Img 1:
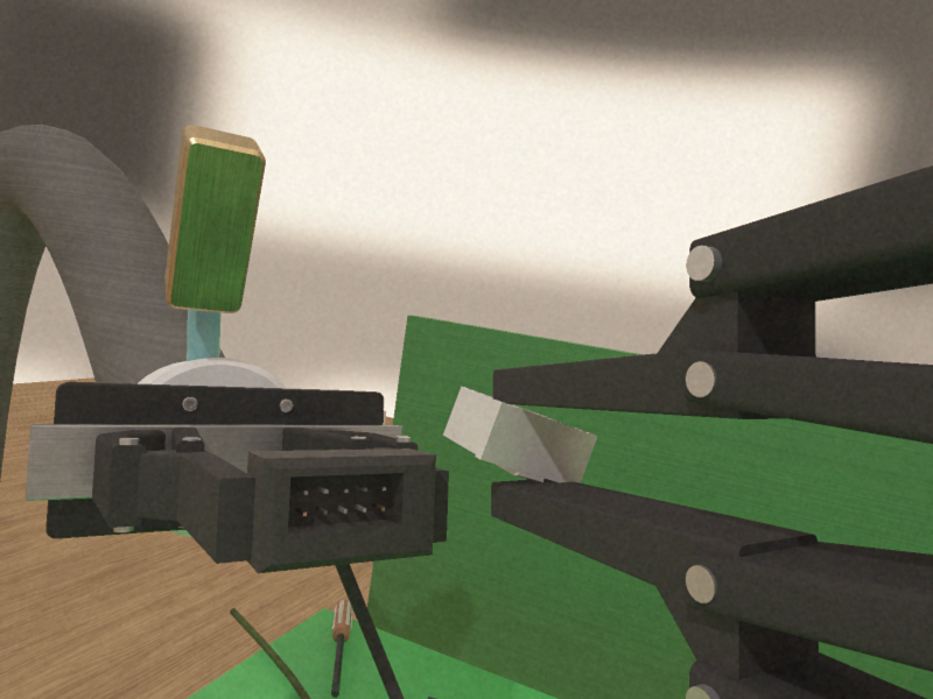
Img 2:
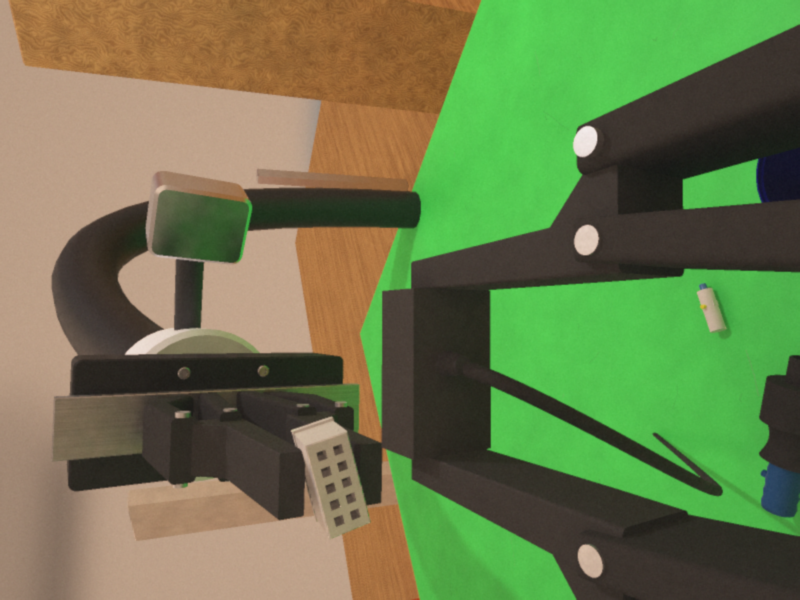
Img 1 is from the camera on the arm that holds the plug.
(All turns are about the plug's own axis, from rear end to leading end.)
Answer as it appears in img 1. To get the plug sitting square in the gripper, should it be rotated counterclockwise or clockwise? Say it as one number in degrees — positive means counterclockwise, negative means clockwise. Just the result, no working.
16
